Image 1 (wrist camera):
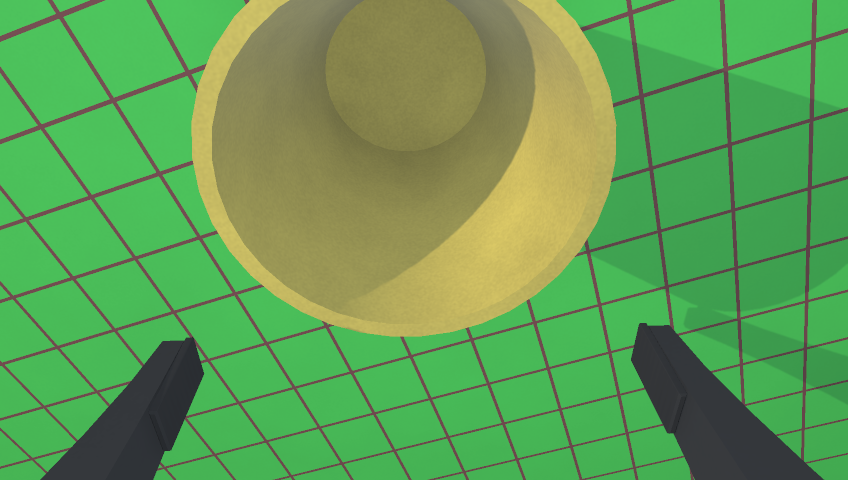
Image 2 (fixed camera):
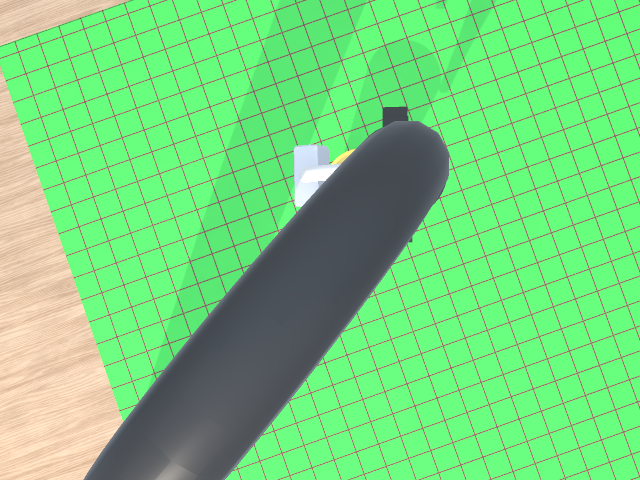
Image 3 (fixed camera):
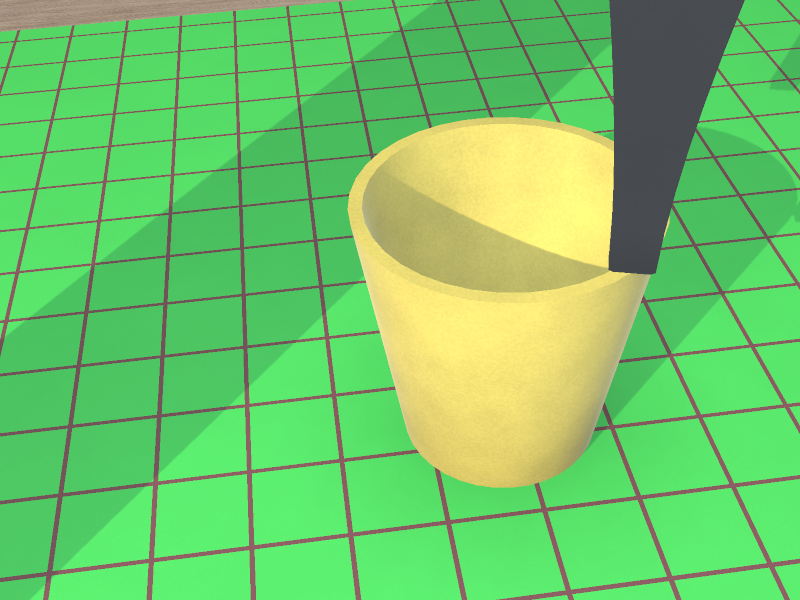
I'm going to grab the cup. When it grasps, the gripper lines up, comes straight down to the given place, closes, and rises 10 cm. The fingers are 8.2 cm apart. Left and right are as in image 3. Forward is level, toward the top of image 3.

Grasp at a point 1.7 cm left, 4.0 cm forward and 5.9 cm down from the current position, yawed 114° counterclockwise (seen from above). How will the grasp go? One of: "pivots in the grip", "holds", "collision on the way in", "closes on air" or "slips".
collision on the way in
